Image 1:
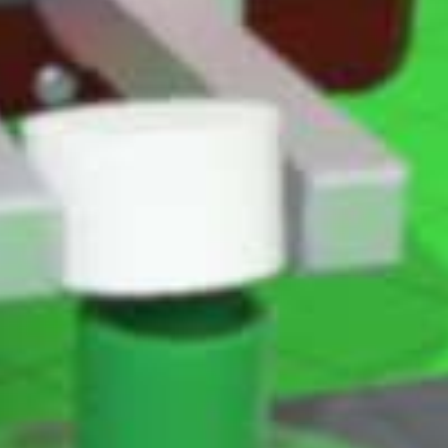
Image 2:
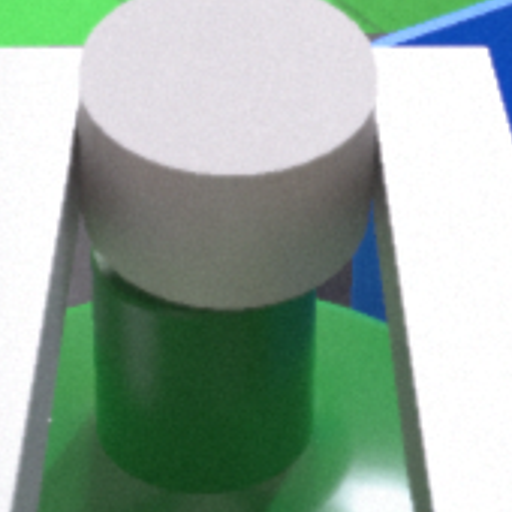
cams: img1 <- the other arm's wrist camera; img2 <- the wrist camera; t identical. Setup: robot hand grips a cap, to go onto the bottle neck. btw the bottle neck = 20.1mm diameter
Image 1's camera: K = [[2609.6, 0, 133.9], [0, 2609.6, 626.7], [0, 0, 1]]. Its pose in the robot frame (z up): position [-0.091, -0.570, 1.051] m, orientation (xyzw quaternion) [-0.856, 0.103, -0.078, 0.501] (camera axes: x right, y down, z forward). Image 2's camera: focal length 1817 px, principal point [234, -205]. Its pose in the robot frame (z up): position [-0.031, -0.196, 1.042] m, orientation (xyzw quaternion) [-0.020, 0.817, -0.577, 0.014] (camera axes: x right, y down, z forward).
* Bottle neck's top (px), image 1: [174, 308]
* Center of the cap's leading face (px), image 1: [158, 268]
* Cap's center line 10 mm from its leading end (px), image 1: [153, 168]
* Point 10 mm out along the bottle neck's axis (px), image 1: [178, 214]
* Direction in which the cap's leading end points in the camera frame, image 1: [0.05, 0.95, 0.31]
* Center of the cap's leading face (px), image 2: [225, 201]
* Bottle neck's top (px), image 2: [204, 246]
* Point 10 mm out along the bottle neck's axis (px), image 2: [203, 147]
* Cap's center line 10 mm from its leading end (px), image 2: [227, 114]
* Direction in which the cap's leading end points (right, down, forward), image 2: [-0.02, 0.85, 0.52]
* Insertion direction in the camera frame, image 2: [0.00, 0.94, 0.33]
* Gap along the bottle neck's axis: 4 mm
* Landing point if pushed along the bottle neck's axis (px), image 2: [225, 245]
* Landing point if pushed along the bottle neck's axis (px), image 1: [156, 310]
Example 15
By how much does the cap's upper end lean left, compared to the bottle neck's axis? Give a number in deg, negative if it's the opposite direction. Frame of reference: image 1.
5
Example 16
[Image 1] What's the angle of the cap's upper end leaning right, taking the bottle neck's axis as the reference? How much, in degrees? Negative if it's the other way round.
-5
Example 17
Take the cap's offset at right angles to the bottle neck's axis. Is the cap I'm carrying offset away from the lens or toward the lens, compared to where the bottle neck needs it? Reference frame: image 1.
It's offset toward the lens.
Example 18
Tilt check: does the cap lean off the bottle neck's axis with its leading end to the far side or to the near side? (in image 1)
Near side
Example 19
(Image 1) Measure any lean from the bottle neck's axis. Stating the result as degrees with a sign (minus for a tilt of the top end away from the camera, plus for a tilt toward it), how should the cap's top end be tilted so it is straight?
+11°
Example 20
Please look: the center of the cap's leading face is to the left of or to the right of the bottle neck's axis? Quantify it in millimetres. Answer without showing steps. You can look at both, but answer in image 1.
Left, 2 mm
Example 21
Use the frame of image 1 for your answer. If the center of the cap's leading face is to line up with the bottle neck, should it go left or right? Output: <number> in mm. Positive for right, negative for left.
2
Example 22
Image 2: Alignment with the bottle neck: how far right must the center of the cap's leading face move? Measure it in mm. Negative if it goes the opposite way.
-2
